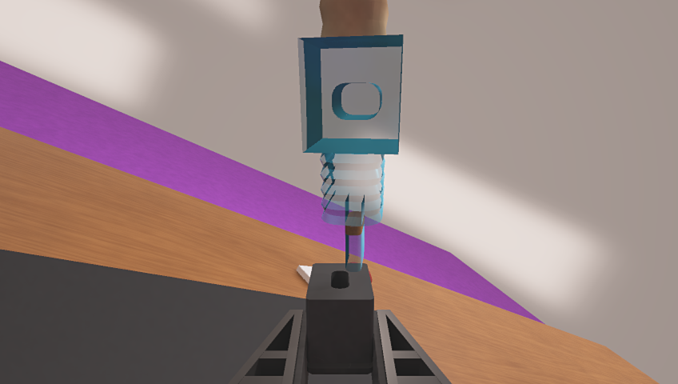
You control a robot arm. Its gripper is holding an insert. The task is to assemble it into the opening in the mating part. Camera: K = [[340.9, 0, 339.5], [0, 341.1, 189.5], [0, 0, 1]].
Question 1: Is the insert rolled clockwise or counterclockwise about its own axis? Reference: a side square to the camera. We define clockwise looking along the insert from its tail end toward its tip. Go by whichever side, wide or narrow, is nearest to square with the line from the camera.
clockwise
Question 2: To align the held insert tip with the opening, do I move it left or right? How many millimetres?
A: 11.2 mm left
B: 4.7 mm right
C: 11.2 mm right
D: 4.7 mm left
D
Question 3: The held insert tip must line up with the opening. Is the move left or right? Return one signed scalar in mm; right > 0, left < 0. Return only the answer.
-4.7
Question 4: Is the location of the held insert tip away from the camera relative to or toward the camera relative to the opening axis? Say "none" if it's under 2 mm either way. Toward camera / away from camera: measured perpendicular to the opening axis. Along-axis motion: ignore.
none
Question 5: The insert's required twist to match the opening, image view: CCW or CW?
CCW
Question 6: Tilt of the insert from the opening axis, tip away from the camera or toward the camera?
away
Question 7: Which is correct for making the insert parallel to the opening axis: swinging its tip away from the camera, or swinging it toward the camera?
toward
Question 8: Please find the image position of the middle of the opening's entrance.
(339, 279)
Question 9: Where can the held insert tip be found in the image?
(354, 262)
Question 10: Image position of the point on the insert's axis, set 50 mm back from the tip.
(355, 95)
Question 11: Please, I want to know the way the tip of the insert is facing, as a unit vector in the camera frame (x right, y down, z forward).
[0.01, 0.96, 0.29]
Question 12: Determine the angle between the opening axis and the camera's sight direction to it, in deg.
66°
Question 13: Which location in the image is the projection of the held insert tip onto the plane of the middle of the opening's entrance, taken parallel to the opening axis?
(354, 278)
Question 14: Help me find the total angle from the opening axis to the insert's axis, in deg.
8°
